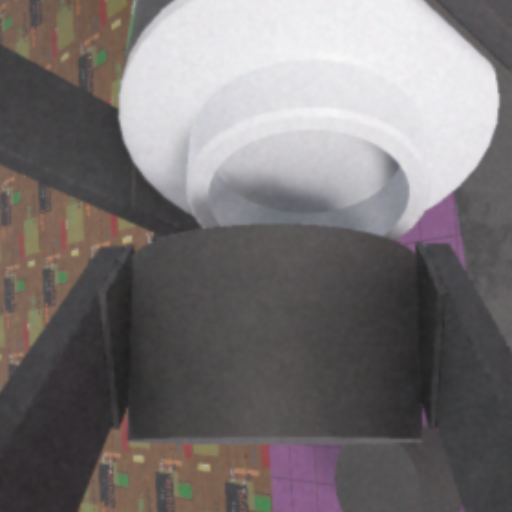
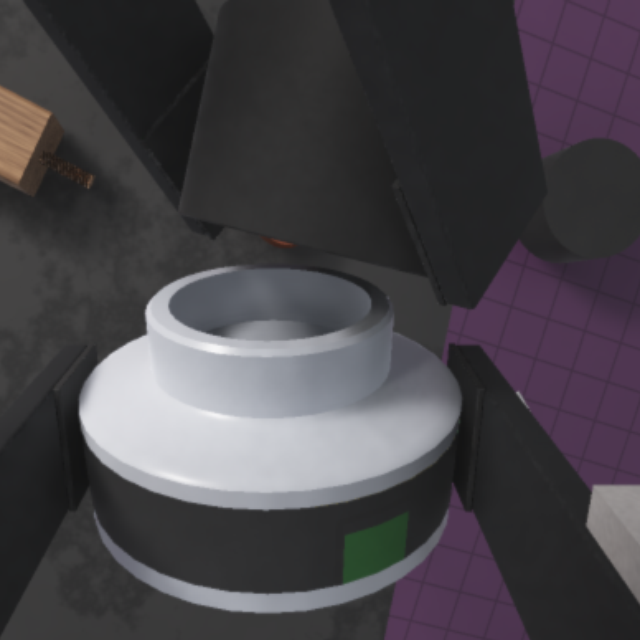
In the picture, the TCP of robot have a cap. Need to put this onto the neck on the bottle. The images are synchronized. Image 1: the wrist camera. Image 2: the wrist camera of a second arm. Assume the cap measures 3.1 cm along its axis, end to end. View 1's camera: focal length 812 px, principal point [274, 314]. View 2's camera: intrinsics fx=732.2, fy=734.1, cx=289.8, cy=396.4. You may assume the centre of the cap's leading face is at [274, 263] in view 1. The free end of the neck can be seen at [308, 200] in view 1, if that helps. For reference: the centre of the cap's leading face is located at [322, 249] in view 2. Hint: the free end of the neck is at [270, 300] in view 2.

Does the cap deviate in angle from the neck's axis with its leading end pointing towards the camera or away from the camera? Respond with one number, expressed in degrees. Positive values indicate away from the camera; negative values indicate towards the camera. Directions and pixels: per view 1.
-20.5
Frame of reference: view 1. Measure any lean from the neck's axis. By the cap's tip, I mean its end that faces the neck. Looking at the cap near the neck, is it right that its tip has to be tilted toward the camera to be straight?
No
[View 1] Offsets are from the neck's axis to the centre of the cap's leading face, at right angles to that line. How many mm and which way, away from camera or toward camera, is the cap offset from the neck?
6.8 mm away from the camera.
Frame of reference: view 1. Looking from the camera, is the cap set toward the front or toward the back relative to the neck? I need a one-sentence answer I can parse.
It is set toward the back.
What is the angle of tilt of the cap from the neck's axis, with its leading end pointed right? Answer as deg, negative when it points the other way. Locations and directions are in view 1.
-0.1
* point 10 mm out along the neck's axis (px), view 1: [309, 247]
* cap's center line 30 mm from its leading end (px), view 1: [274, 436]
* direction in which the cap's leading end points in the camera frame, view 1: [0.00, -0.98, 0.18]
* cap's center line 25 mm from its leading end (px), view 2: [361, 95]
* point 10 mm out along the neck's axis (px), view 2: [269, 243]
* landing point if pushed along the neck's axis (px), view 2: [321, 298]
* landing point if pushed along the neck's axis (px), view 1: [275, 224]
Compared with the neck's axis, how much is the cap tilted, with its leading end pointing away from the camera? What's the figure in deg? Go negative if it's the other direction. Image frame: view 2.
-15.4
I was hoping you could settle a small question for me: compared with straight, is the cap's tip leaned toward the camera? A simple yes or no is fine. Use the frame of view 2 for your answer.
Yes
